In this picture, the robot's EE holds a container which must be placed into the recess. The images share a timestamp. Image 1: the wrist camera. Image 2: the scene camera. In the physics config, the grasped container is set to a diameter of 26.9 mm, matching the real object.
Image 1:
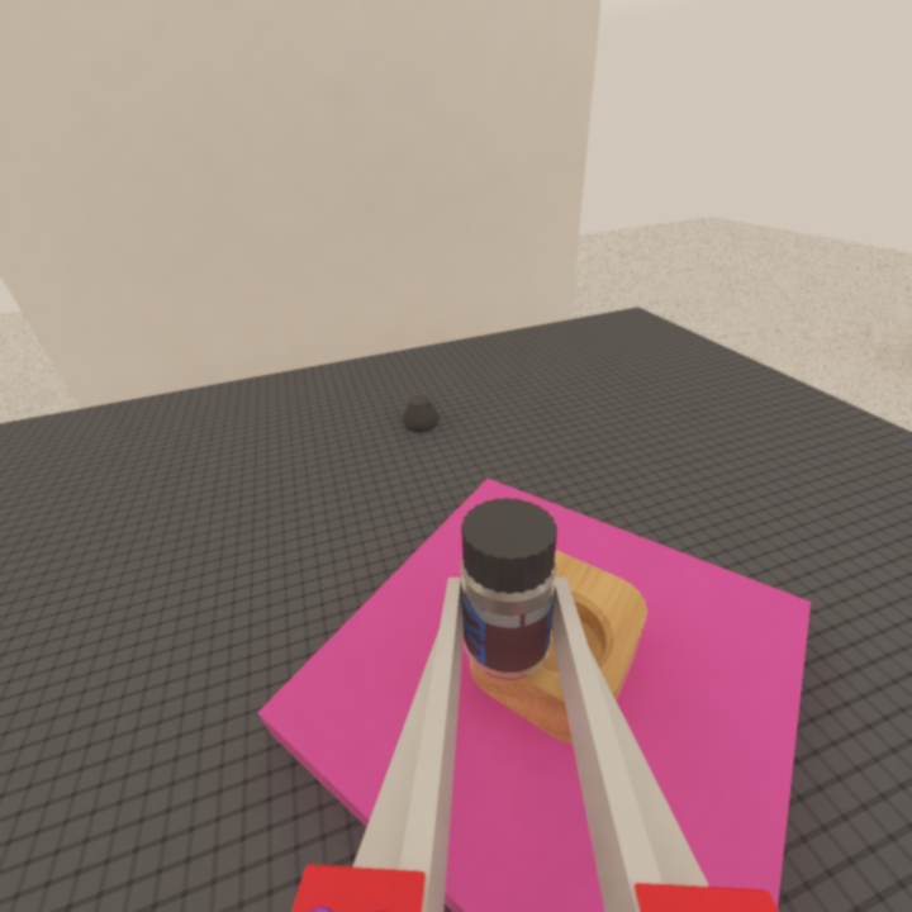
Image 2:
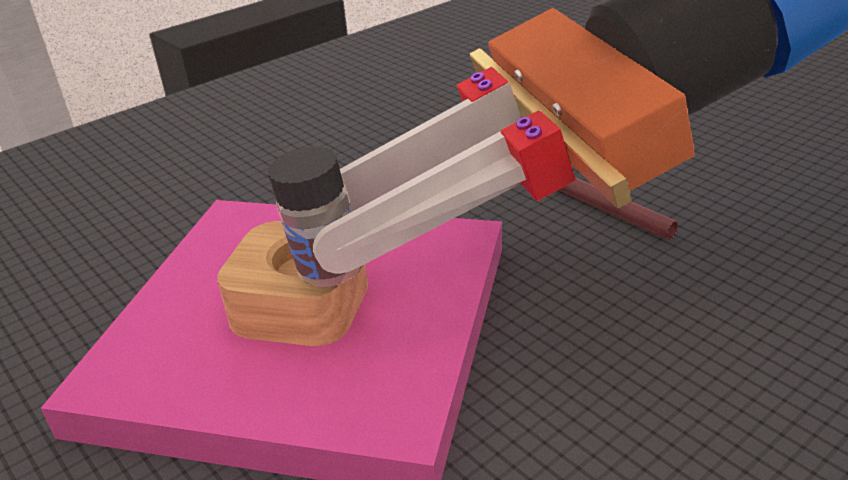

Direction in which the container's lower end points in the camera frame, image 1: [0.05, 0.86, 0.50]
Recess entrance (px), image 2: (305, 252)
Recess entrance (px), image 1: (562, 629)
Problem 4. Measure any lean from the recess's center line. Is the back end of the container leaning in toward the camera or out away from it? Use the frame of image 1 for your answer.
away
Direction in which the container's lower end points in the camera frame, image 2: [0.15, 0.80, 0.58]
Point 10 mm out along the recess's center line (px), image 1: (564, 610)
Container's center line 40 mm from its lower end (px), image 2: (308, 184)
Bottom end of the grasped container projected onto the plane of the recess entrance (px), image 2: (333, 273)
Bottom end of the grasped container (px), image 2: (332, 268)
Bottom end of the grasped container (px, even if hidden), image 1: (506, 645)
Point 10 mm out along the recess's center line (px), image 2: (301, 232)
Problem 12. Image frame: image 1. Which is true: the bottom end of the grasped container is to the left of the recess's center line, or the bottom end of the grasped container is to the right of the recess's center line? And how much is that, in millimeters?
Left, 17 mm
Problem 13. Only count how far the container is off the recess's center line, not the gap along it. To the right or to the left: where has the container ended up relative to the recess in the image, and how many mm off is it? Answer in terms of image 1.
To the left, 17 mm
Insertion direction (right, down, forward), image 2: [0.06, 0.82, 0.57]
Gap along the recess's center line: 2 mm
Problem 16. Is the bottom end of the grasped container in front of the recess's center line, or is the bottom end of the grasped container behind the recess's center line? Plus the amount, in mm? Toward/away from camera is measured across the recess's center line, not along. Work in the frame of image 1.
In front, 10 mm
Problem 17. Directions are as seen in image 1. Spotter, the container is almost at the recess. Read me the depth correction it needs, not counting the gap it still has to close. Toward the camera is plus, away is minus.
-10 mm
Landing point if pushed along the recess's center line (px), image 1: (506, 648)
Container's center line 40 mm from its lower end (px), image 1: (508, 550)
